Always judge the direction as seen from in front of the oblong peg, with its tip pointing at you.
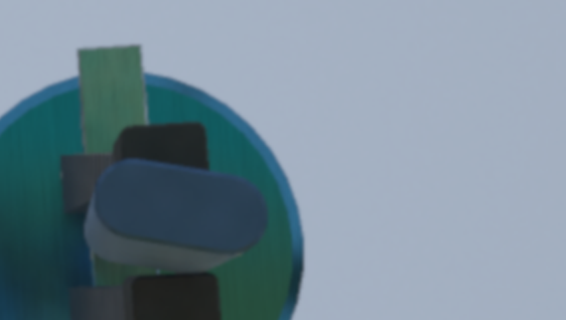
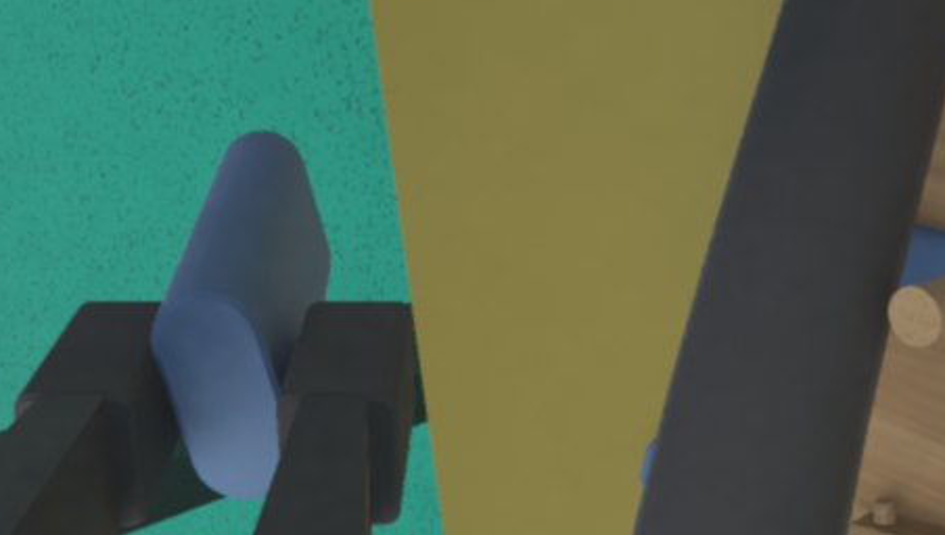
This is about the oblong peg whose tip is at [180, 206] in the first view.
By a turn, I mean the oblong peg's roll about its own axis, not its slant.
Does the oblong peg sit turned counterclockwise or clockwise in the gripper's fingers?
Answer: Clockwise
